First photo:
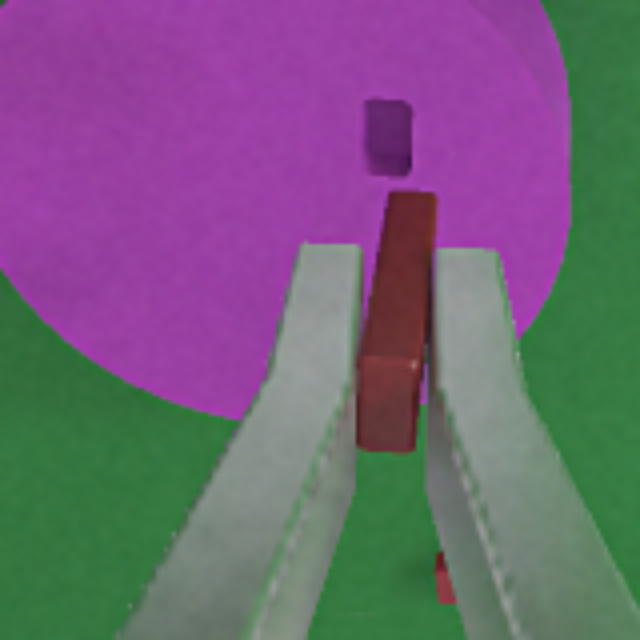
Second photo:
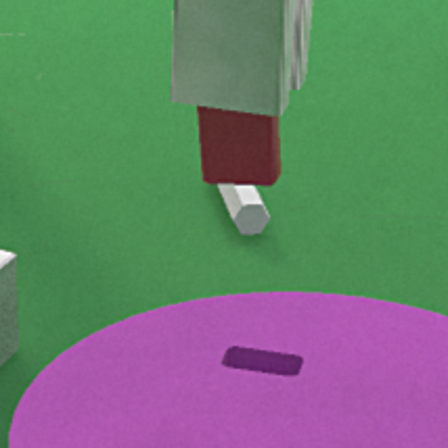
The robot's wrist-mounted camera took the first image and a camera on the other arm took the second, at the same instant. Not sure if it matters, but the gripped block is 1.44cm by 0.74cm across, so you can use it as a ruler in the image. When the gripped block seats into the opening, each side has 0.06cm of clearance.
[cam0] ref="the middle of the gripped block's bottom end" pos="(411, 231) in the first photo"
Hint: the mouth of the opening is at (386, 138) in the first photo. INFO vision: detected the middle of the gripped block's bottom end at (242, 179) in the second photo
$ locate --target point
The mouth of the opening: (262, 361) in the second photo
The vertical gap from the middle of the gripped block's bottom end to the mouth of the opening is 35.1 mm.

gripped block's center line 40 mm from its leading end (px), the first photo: (387, 401)
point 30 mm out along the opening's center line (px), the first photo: (364, 246)
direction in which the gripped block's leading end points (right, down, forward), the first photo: [0.05, -0.38, 0.92]
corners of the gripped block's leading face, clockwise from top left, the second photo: (212, 171), (278, 174), (272, 186), (205, 183)
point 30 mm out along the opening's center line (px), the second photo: (270, 224)
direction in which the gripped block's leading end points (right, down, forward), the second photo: [0.01, 0.88, 0.47]
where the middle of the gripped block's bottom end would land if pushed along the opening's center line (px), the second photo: (234, 337)
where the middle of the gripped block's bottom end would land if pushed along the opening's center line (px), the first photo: (432, 105)

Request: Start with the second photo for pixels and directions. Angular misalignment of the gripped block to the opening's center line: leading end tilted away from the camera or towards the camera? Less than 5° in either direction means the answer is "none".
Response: none

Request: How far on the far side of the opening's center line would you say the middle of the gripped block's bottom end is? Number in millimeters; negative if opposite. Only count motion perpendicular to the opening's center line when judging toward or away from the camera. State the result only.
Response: 8.6

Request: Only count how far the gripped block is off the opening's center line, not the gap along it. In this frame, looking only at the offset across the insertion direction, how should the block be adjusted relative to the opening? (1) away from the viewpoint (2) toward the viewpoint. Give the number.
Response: 2

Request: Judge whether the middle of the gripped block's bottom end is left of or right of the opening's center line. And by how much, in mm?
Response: left, 5.9 mm

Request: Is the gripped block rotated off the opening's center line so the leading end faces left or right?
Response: right

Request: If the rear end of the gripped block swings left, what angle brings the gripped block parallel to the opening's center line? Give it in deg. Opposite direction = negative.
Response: -6
